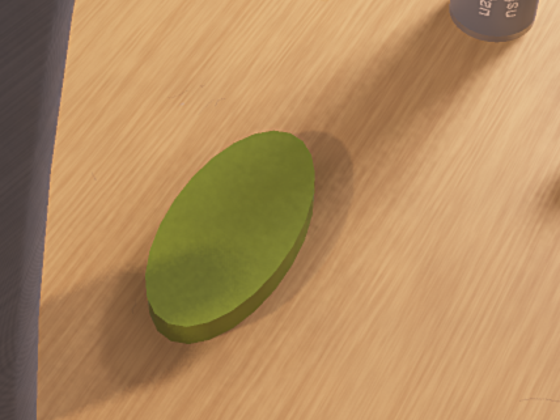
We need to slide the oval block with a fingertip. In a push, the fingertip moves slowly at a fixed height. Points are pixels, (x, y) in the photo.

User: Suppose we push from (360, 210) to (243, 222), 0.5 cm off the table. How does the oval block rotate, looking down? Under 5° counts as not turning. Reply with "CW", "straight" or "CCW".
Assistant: CCW
